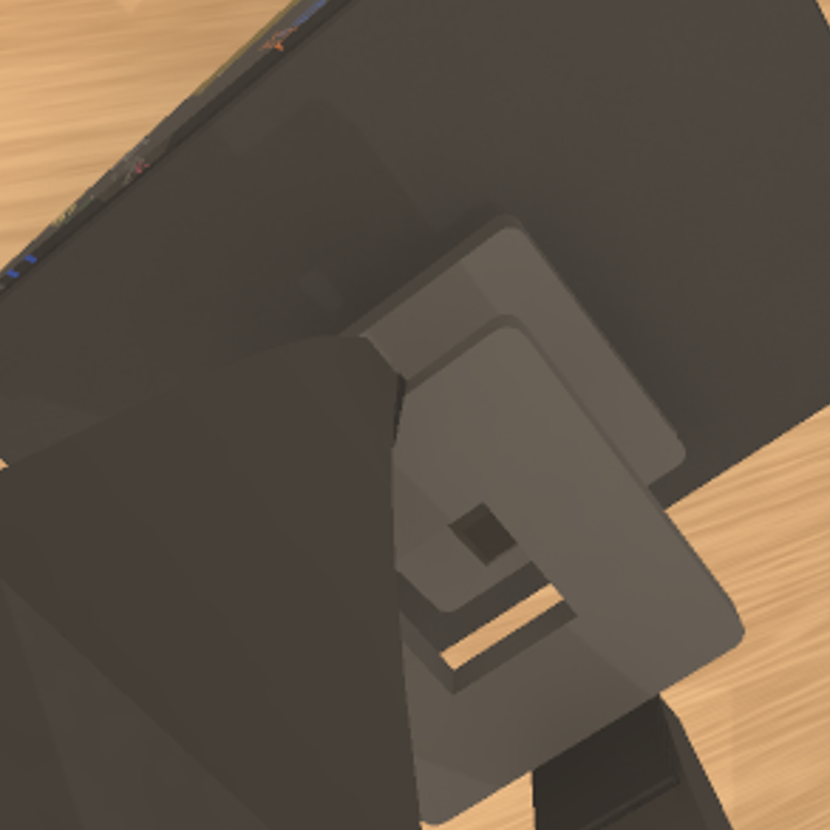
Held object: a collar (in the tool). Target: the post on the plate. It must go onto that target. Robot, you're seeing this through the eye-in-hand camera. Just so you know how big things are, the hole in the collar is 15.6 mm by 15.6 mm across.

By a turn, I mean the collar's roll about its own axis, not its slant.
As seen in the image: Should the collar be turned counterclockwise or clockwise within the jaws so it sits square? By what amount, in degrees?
0 deg

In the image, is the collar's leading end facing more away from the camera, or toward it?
Away
